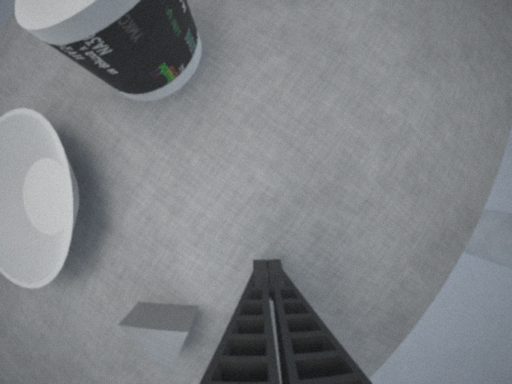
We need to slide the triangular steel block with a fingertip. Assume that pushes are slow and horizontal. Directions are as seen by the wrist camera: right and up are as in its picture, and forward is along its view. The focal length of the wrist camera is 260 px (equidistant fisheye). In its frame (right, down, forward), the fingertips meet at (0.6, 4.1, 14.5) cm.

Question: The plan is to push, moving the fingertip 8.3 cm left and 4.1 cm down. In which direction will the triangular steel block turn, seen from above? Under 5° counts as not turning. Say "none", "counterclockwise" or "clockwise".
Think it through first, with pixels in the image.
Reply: The push goes from (266, 264) to (138, 318).
In the image, it goes mostly left.
The center of mass is at (164, 331).
The push's line passes above the center of mass.
Pushing left, above the center of mass, turns it counterclockwise.
Answer: counterclockwise
